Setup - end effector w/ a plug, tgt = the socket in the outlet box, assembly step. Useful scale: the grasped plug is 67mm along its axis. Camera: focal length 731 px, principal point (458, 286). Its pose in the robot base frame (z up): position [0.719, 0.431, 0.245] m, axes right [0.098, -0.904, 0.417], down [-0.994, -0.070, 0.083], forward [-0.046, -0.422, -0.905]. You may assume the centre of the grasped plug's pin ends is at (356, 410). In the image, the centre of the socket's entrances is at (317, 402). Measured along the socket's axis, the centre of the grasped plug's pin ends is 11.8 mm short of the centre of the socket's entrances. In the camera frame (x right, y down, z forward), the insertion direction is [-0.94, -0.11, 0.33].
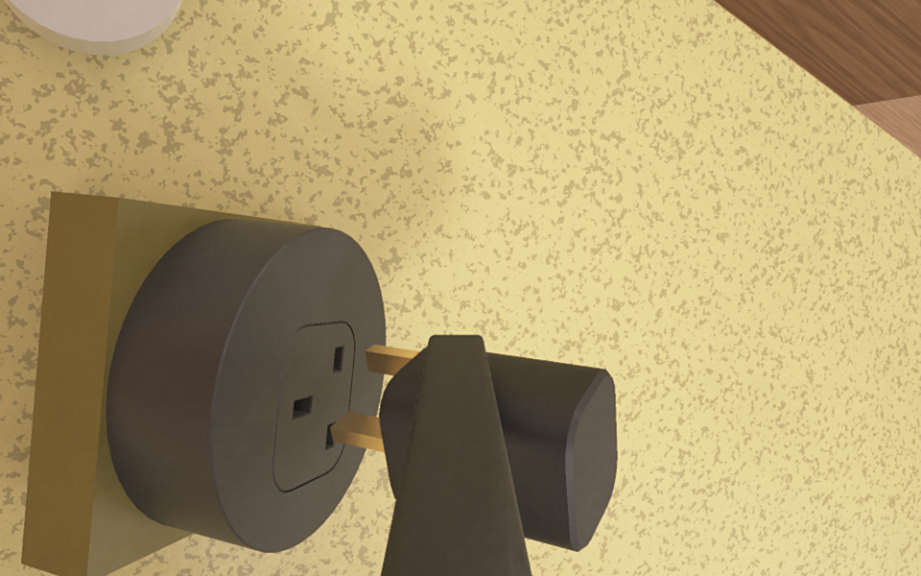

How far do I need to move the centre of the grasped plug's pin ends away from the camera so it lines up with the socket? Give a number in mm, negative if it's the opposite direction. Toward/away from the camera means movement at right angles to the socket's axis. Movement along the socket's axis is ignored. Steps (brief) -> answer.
Tip at (356, 410), socket at (317, 402)
Gap along the axis ≈ 11.8 mm
Pushed straight in, it lands at (317, 403)
Its miss has a component of 0.1 px farther from the camera
Scale that way ≈ 1.79 px/mm
Offset = 0.1 / 1.79 = 0.1 mm
Final answer: -0.1
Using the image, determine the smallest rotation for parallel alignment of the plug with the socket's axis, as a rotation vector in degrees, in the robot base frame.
[8, -1, -1]
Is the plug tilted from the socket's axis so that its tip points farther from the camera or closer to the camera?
farther
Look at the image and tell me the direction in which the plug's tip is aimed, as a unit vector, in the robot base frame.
[-0.02, 0.60, -0.80]
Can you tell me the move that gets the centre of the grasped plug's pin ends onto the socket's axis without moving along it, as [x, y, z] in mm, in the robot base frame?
[0.0, 0.0, 0.0]
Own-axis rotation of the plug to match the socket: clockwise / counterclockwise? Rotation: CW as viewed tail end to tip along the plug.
clockwise
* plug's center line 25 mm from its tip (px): (437, 427)
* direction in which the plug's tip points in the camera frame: [-0.88, -0.09, 0.47]
